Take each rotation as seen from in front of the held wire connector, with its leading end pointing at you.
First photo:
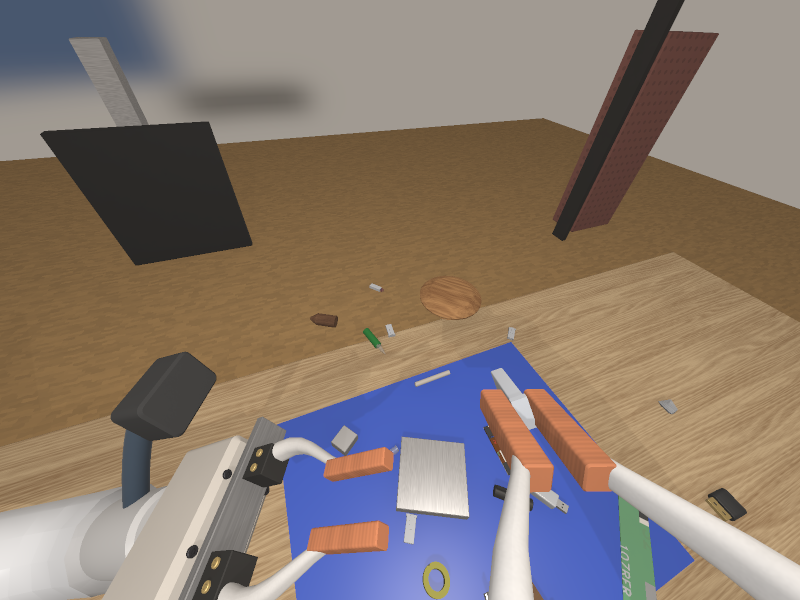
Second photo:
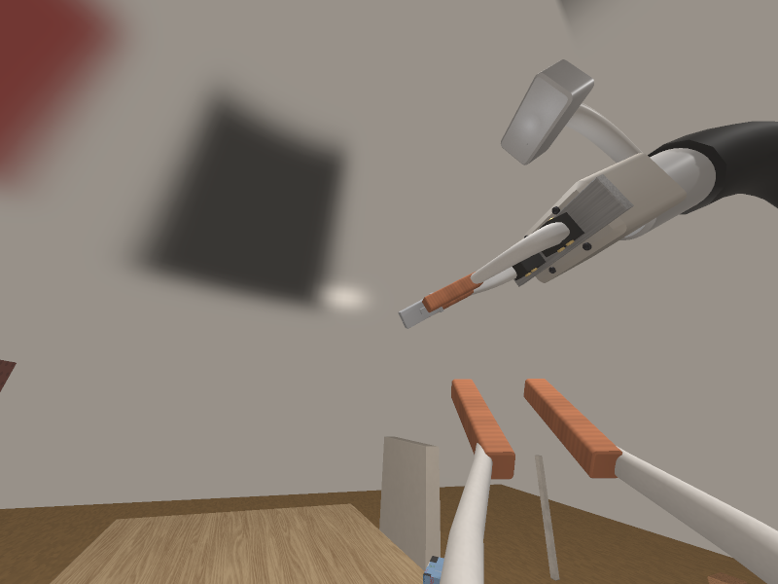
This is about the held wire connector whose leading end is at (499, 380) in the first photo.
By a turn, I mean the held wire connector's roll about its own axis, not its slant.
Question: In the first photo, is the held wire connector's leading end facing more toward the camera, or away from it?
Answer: Away

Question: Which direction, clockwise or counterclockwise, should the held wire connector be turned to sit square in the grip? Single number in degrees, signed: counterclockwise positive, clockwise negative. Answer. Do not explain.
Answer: +22

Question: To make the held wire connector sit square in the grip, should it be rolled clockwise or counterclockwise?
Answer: Counterclockwise
